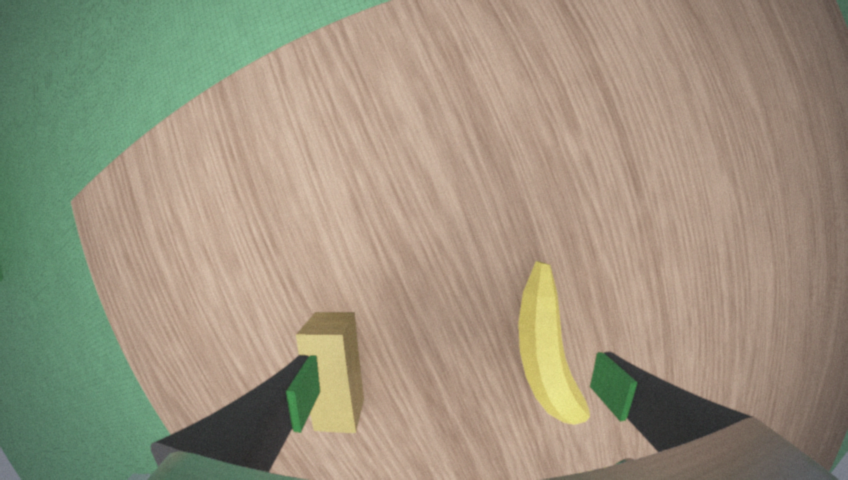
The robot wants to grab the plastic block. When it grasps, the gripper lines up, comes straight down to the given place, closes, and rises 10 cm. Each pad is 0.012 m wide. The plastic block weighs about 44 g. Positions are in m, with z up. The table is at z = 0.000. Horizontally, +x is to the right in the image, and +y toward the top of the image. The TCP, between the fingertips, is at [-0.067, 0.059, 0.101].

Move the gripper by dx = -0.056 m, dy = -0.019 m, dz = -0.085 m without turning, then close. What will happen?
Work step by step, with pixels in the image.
Open fingertips: [267, 324] and [411, 332]
Their height above the table: 0.016 m
Way in: clear.
The fingers overlap it by 0.019 m from their tips.
Width at the pads: 0.023 m
Once gripped, the pads press on it head-on.
Weight: about 44 g
Center of mass: [333, 371], 0.027 m horizontally from the middle of where it's gripped
The pads can hold that.
Answer: It's held firmly, and lifts cleanly.

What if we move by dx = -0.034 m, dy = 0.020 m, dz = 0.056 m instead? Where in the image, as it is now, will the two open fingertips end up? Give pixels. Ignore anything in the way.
[58, 382] and [574, 455]

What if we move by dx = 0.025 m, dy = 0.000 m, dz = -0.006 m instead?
[407, 366] and [644, 352]

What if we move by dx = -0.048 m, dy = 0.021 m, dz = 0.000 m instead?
[172, 294] and [436, 311]

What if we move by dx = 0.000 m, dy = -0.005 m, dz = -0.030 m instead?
[341, 347] and [556, 346]

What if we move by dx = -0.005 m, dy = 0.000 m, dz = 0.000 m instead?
[303, 372] and [578, 371]

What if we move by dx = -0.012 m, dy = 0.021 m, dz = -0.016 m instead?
[289, 288] and [545, 293]

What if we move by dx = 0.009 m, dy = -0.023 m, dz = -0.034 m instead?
[369, 383] and [566, 378]

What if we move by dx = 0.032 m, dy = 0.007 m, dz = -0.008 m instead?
[430, 342] and [658, 329]
